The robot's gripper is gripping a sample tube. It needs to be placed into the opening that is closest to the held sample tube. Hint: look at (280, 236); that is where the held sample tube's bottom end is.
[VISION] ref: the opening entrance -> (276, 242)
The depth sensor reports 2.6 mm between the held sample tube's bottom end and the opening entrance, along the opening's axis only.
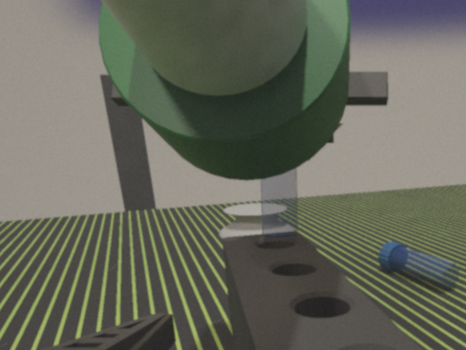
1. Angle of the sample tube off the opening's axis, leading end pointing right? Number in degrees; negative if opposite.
-2
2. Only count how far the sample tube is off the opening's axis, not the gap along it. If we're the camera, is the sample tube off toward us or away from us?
away from us
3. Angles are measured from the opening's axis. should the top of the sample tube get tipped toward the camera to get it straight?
yes
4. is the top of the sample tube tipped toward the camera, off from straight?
no
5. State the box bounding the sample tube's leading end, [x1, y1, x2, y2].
[264, 234, 296, 237]
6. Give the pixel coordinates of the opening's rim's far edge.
(275, 238)
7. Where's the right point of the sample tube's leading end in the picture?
(296, 235)
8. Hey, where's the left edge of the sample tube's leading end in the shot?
(264, 236)
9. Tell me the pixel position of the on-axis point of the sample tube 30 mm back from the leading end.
(278, 179)
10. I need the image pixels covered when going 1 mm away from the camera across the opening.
0.5
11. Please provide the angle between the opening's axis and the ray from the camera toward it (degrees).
74°
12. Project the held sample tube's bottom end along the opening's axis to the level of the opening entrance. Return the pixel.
(280, 240)
